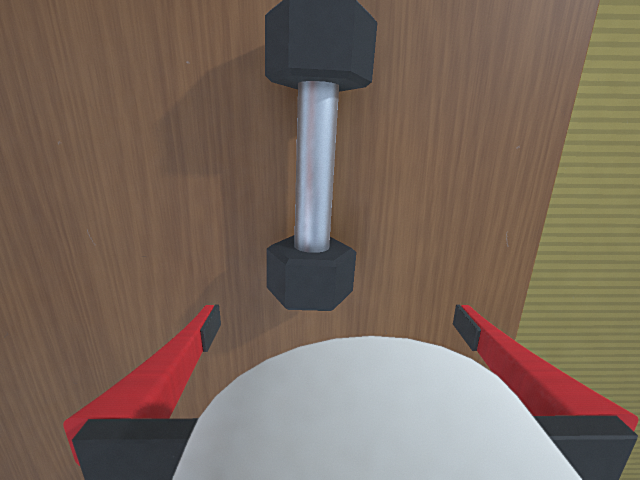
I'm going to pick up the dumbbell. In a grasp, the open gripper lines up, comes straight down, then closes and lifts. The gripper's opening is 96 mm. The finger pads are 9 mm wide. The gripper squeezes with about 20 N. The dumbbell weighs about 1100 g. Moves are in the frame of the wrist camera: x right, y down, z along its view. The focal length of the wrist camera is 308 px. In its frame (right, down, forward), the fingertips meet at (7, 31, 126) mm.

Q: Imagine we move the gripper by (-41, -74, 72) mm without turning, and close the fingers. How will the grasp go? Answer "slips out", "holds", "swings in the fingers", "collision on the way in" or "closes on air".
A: holds

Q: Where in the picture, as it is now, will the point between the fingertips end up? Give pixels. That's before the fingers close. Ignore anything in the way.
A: (268, 172)

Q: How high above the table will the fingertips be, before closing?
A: 22 mm

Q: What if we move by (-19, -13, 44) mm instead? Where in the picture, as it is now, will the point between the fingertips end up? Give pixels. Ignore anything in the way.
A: (299, 272)

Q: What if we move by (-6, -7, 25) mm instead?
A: (321, 288)

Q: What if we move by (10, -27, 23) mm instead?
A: (356, 246)
